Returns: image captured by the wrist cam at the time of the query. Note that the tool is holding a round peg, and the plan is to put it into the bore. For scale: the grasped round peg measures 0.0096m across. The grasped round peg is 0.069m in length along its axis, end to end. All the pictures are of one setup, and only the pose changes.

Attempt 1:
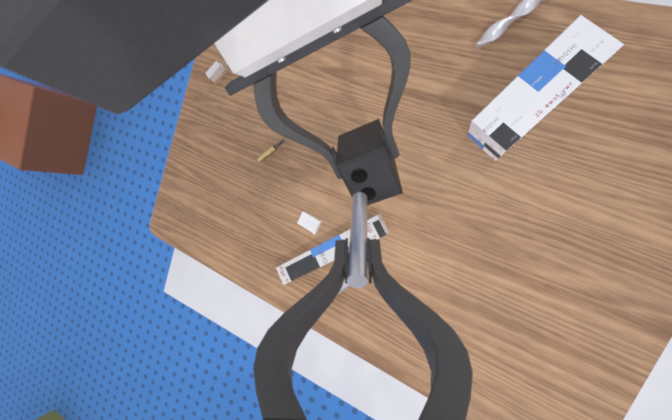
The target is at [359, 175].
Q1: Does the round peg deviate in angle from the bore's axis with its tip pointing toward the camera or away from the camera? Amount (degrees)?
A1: 0°

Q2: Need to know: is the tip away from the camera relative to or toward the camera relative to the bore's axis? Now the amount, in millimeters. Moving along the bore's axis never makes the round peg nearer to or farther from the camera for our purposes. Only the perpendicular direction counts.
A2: Away, 5.6 mm

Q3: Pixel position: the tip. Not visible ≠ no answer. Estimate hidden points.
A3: [359, 198]

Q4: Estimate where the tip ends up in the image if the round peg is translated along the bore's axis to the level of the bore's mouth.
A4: [359, 182]

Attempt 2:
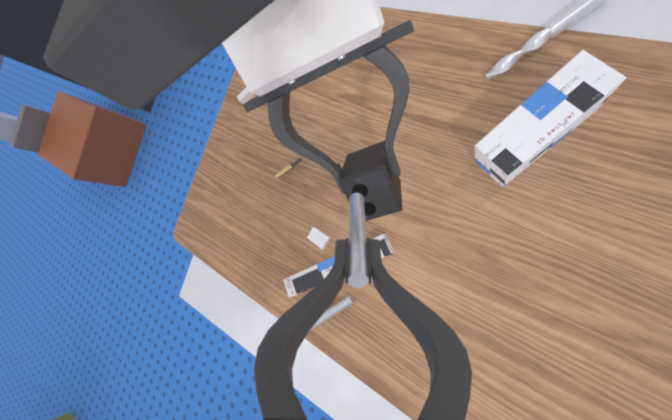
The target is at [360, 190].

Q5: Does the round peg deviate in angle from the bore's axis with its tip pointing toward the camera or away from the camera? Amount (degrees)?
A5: Toward, 3°

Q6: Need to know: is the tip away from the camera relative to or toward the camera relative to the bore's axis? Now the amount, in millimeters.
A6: Toward, 5.9 mm

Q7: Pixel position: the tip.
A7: [356, 199]

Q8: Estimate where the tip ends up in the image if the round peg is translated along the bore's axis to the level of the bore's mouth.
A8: [359, 183]

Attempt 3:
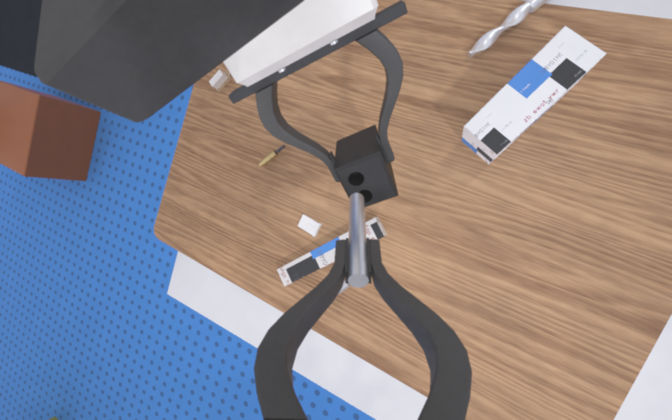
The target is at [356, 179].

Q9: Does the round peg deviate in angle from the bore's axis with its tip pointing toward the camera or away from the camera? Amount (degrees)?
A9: 0°

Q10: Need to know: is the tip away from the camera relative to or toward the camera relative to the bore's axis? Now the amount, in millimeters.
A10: 0.0 mm

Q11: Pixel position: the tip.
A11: [356, 199]

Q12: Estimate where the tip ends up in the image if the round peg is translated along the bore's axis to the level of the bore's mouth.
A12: [356, 179]

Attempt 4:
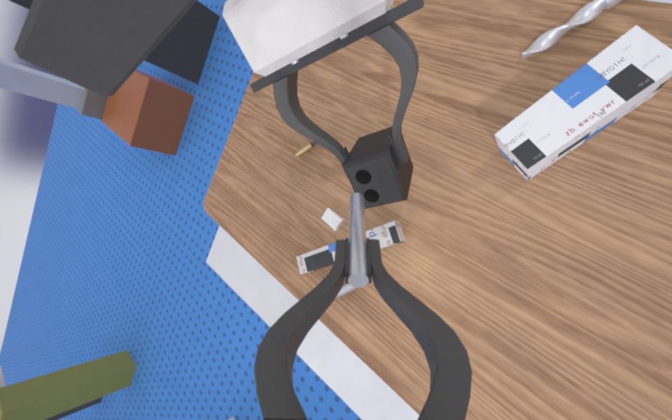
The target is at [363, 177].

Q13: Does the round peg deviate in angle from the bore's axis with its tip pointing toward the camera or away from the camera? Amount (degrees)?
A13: Away, 5°

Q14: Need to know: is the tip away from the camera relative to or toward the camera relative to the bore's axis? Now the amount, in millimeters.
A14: Away, 2.2 mm

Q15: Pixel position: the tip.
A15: [356, 199]

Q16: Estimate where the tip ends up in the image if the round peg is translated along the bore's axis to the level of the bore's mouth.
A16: [364, 180]

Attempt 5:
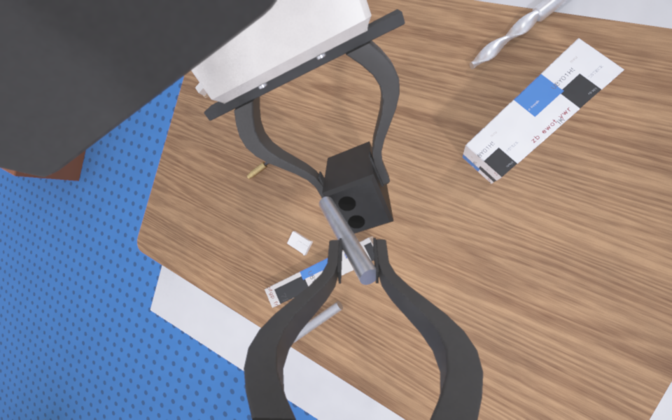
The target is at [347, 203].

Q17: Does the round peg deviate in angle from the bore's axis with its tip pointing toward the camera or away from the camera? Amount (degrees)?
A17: Away, 4°

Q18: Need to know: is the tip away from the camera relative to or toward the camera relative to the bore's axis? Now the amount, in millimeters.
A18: Toward, 0.6 mm

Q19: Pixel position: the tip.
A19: [325, 203]

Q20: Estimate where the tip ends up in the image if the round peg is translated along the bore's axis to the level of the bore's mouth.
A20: [326, 201]
